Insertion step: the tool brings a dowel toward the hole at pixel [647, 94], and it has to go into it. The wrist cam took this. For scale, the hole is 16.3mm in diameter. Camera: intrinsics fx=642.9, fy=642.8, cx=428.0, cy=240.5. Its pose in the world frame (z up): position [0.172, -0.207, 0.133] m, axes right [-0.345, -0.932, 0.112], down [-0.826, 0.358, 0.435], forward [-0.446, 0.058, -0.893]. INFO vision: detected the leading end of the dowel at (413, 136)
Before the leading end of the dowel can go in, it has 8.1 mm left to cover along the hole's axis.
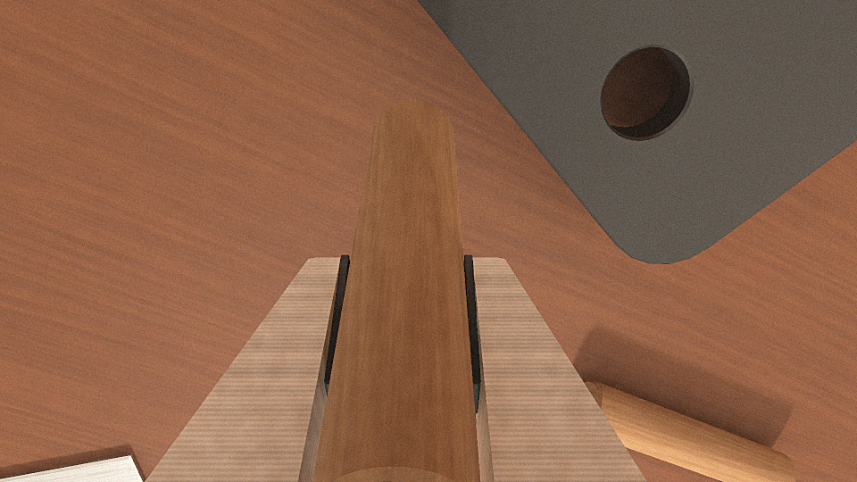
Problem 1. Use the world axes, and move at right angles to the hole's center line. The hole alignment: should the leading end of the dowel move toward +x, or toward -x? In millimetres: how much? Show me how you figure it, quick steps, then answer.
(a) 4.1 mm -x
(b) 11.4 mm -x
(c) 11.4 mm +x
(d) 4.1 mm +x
Move to the right ≈ 43.1 mm, along [-0.35, -0.94, 0.00]
Move toward the bottom of the picture ≈ -3.9 mm, along [-0.94, 0.35, 0.00]
x: 43.1 × -0.35 + -3.9 × -0.94 = -11.4 mm
So: b
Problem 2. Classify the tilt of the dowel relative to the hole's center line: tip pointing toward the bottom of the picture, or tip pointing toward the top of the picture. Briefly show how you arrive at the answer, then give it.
Tip at (413, 136)
50 mm back along its center line: (403, 349)
If it were straight, that would be at (460, 288)
The difference has a component of 62.5 px toward the bottom of the picture
At about 8.65 px/mm, that's 62.5 / 8.65 = 7.2 mm
Its tail end leans asin(7.2 / 50) = 8° that way, so its tip points toward the top of the picture
So: Up
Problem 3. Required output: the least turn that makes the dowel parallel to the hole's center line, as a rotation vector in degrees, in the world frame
[9, 6, 0]
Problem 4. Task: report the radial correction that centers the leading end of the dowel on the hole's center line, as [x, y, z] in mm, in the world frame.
[-11.3, -41.7, 0.0]
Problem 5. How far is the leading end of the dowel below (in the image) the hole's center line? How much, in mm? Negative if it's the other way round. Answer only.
3.9
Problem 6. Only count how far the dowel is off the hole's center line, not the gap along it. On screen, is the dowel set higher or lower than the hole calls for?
lower
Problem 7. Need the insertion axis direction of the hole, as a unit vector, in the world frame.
[0.00, 0.00, -1.00]
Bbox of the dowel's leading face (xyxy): [376, 101, 449, 168]
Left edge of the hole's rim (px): (603, 95)
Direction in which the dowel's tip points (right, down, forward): [0.00, -0.56, 0.83]
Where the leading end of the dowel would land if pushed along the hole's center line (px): (408, 122)
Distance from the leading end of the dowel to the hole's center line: 43.2 mm
